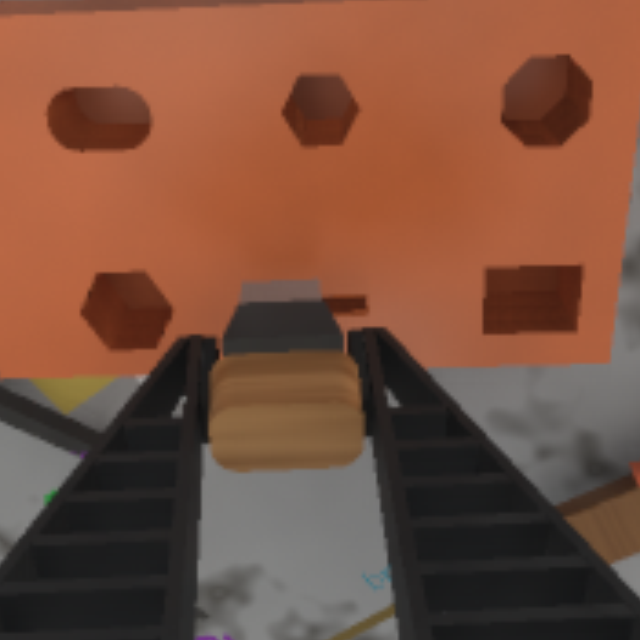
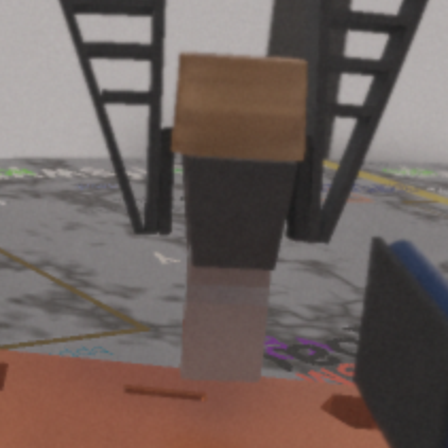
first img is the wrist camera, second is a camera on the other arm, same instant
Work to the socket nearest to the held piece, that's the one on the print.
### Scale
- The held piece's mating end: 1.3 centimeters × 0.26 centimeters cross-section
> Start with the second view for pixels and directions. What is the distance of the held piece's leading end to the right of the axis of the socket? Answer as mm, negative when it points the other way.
8.4
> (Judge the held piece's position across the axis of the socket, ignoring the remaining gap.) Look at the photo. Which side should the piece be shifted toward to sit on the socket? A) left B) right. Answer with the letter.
A
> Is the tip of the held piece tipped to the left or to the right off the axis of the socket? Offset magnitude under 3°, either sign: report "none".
right
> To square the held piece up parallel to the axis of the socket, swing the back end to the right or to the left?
right
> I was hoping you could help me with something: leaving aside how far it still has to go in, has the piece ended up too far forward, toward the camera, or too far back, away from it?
forward
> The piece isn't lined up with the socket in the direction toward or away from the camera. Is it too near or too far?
Too near
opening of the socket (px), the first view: (327, 306)
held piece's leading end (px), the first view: (280, 287)
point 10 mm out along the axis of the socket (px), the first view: (326, 328)
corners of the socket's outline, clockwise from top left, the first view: (289, 299), (365, 297), (365, 312), (290, 314)
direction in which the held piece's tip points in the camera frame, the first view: [-0.04, -0.50, 0.86]
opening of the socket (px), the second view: (165, 392)
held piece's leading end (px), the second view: (219, 378)
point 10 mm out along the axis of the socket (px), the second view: (173, 337)
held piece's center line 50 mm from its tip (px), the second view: (242, 68)
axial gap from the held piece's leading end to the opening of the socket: 6.0 mm
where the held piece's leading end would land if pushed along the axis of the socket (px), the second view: (213, 411)
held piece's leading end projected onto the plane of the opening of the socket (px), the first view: (282, 274)
